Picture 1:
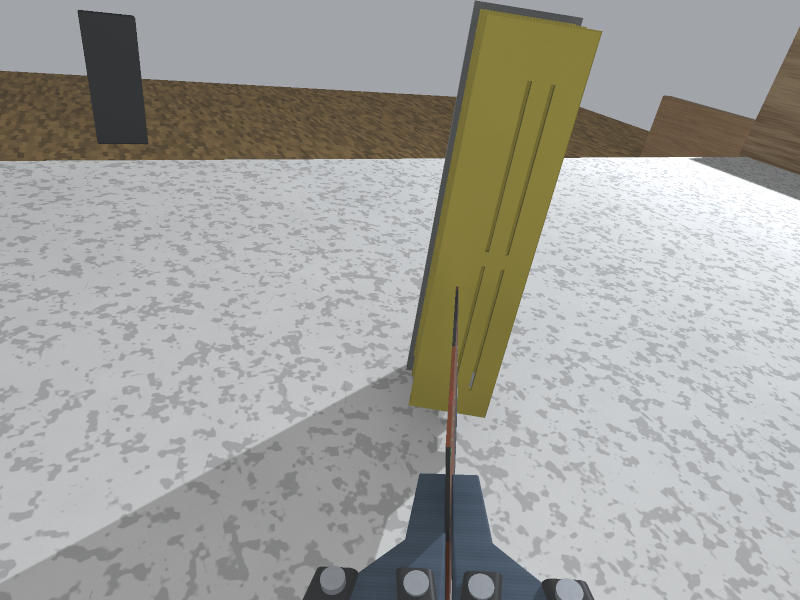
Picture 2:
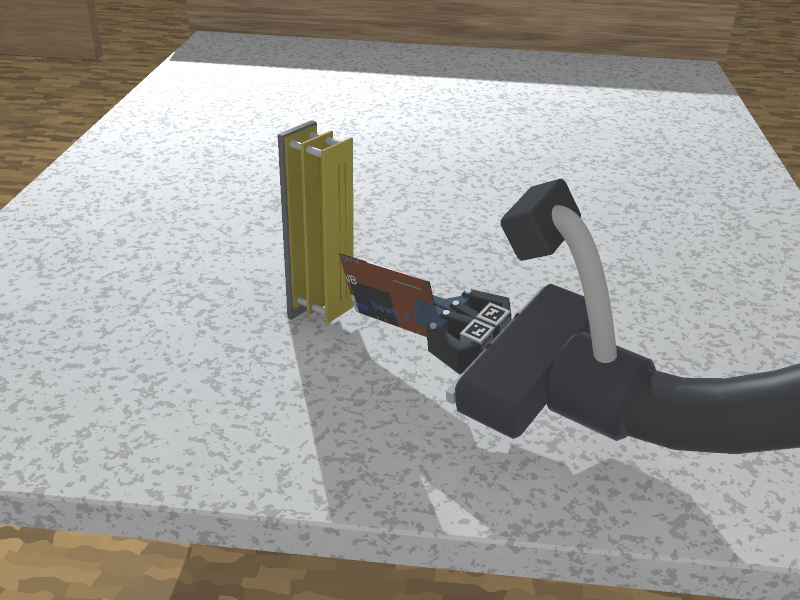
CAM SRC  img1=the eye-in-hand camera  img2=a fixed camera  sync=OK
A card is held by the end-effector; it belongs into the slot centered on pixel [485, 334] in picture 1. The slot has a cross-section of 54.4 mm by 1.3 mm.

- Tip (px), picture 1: (456, 357)
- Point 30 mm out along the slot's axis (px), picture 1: (490, 387)
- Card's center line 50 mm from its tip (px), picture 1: (452, 445)
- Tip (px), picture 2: (347, 283)
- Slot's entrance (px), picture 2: (346, 267)
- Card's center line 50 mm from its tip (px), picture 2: (397, 299)
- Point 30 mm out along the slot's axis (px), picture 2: (376, 280)
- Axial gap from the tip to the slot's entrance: 9.8 mm
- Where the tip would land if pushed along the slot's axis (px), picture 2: (337, 278)
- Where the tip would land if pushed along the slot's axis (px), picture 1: (456, 341)
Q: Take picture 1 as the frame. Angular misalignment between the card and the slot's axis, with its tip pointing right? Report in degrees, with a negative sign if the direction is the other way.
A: +1
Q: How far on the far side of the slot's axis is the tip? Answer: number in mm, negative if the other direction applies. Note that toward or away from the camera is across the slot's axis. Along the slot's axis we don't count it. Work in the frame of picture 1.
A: +2.6
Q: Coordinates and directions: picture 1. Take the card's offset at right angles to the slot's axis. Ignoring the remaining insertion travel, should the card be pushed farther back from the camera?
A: No.
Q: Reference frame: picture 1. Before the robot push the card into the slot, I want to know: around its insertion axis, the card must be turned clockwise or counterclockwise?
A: Clockwise
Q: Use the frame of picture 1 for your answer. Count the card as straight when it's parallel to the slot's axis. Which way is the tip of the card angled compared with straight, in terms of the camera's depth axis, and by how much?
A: Away from the camera, 8°
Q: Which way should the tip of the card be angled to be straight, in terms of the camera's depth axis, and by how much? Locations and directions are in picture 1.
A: Toward the camera, 8°
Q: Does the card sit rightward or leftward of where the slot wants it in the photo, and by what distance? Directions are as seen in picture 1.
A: Leftward, 10.7 mm
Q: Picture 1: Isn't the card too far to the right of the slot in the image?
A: No
